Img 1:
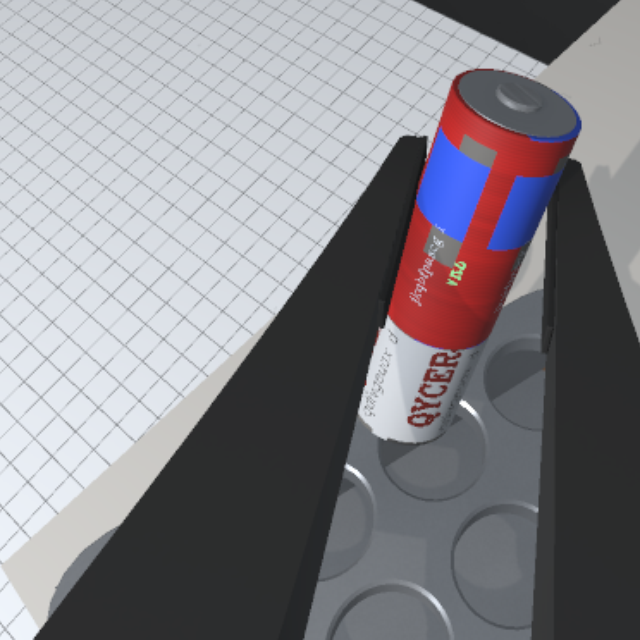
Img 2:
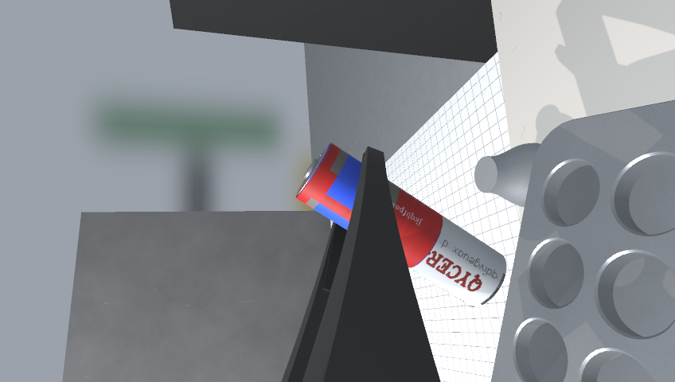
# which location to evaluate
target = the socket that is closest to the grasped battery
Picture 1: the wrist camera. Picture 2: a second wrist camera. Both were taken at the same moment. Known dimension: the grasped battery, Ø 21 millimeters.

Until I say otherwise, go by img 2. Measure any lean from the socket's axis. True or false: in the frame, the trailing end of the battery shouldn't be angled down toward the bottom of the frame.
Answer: False

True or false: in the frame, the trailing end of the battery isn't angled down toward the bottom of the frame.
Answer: True

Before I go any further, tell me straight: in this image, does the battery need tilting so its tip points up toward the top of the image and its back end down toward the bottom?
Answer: Yes

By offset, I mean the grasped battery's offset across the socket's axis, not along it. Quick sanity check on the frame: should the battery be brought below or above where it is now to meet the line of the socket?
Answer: Above

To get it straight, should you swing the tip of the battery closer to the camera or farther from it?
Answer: farther

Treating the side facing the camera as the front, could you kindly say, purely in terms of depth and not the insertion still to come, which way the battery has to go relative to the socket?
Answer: Toward the front

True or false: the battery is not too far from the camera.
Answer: False
